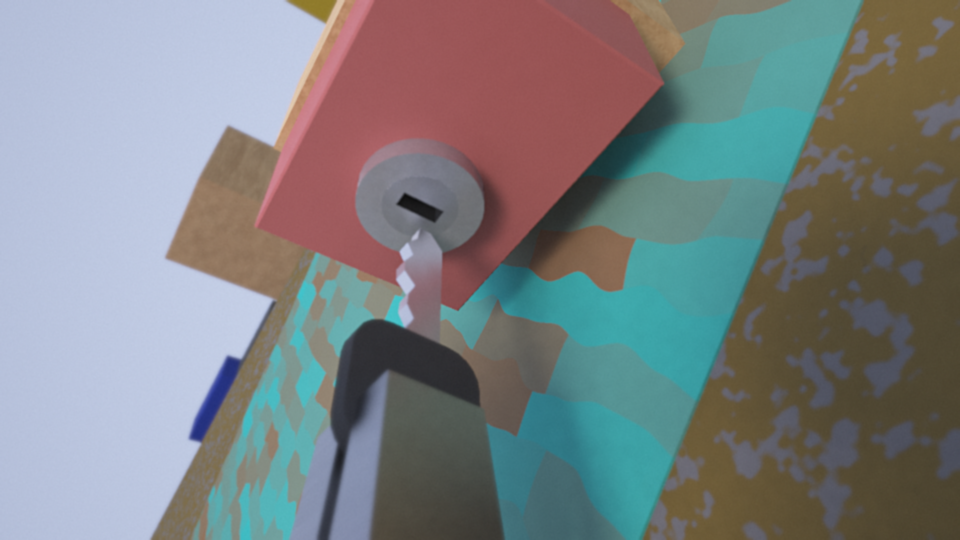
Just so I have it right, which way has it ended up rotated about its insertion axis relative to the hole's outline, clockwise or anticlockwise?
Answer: Clockwise
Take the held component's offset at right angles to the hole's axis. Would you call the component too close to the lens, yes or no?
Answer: No
